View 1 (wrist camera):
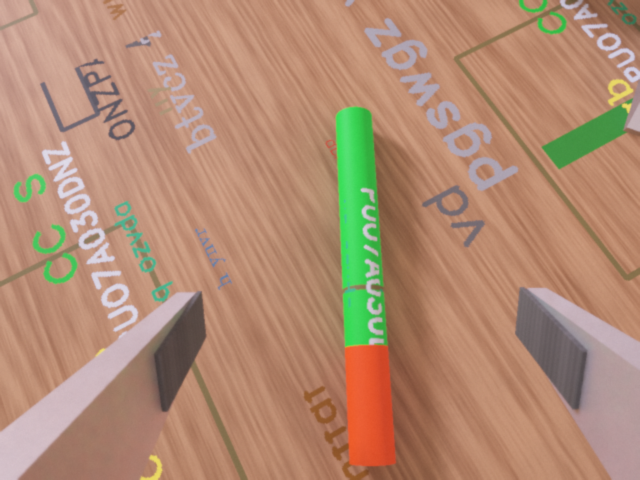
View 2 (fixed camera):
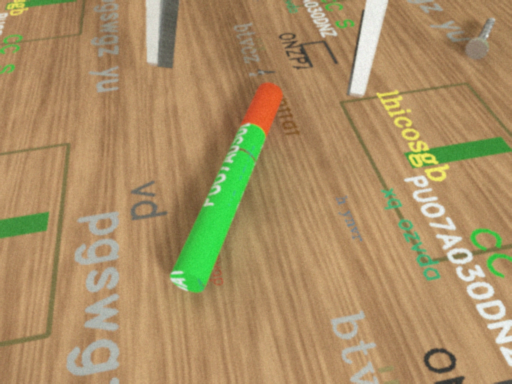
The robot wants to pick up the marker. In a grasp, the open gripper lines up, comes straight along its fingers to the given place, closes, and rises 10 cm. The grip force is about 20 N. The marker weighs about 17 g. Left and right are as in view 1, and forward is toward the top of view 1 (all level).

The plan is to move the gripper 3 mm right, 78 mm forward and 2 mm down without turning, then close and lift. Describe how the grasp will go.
The fingers miss it, and close on air.
